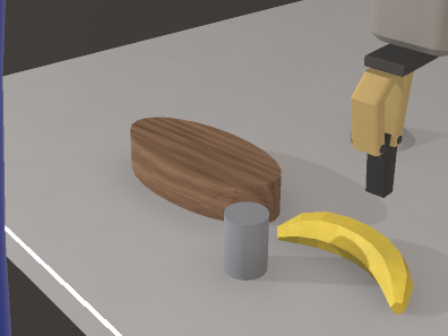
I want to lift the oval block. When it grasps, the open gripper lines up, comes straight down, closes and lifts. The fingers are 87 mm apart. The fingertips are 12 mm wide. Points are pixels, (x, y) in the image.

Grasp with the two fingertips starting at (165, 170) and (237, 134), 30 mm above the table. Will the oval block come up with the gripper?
Yes.
